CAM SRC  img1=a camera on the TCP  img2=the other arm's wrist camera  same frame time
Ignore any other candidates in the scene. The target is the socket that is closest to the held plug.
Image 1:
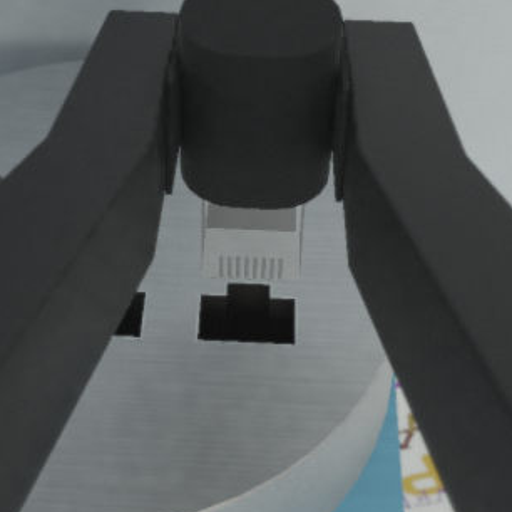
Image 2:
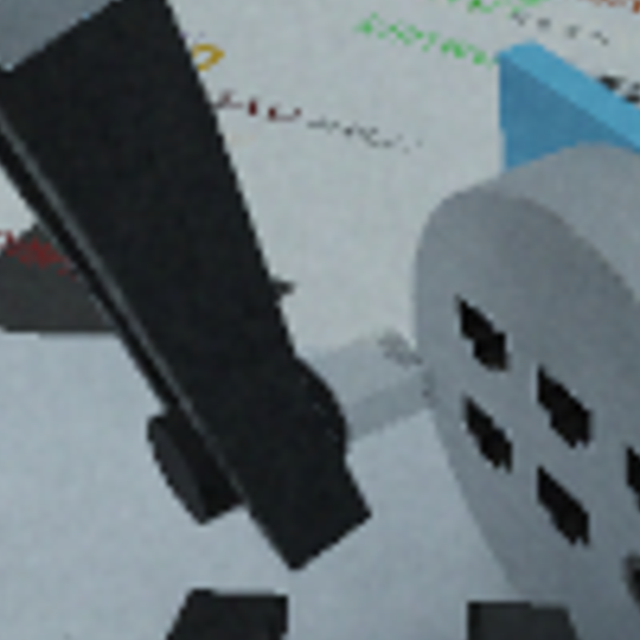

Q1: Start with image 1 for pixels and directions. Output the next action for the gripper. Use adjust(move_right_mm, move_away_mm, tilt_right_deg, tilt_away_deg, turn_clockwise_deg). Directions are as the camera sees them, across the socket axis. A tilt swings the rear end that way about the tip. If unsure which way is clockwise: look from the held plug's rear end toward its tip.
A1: adjust(-0.2, 0.1, 0, 0, 0)
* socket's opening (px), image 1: (247, 319)
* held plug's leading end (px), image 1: (251, 259)
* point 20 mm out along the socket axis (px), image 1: (251, 208)
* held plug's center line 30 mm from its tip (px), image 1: (258, 68)
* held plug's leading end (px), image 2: (413, 363)
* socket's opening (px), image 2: (483, 334)
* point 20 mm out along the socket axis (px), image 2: (361, 388)
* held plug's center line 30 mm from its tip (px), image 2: (222, 450)
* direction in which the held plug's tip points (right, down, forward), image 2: [0.86, -0.42, 0.28]
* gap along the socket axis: 11.4 mm
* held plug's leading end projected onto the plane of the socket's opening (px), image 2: (482, 333)
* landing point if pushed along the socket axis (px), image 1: (248, 320)
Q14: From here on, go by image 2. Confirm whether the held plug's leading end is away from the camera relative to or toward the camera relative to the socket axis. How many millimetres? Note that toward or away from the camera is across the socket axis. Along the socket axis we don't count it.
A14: away, 0.1 mm
